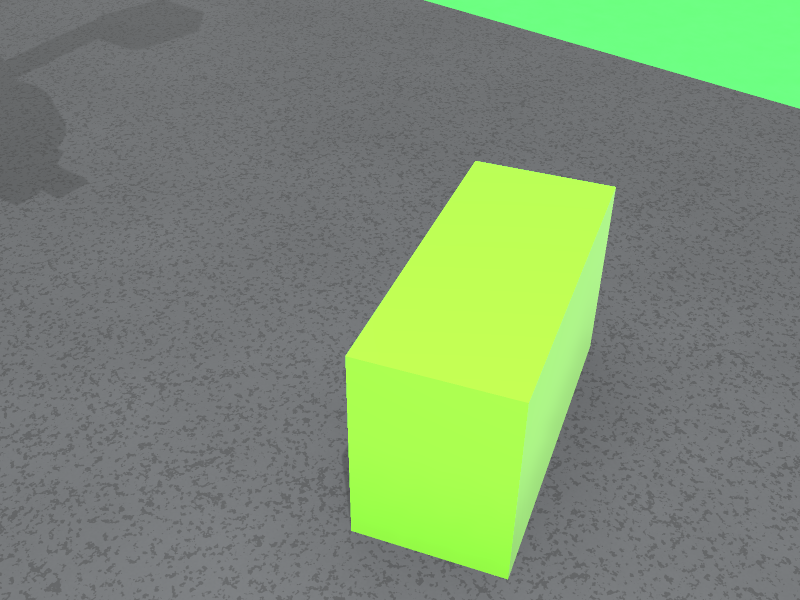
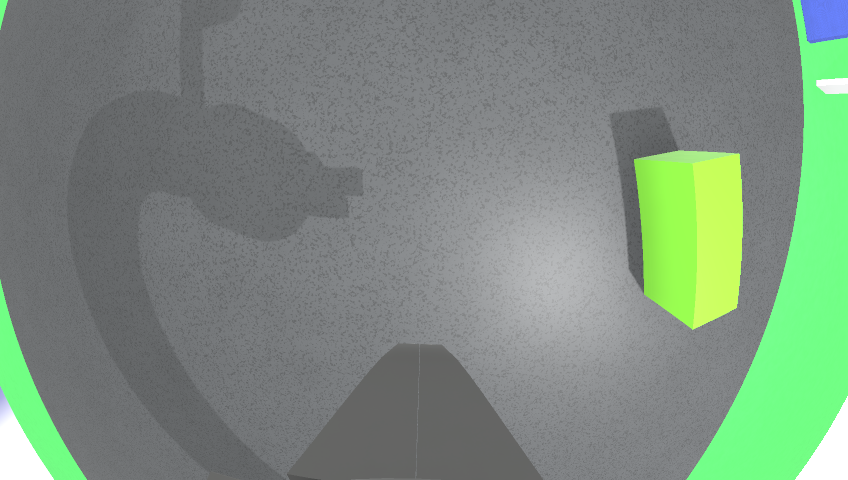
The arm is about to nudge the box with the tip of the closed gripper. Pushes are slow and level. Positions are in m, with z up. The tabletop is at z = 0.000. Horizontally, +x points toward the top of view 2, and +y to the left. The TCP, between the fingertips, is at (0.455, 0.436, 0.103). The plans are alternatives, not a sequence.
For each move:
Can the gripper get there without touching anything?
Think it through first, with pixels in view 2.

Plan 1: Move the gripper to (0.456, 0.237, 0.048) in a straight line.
Path of the gripper's tip: (419, 349) to (705, 283)
Height above the table: 0.103 m to 0.048 m
After 0.167 m, a finger hits the box at (696, 291).
Answer: No

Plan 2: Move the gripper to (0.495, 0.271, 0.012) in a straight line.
Path of the gripper's tip: (419, 349) to (651, 217)
Height above the table: 0.103 m to 0.012 m
After 0.165 m, a finger hits the box at (697, 240).
Answer: No
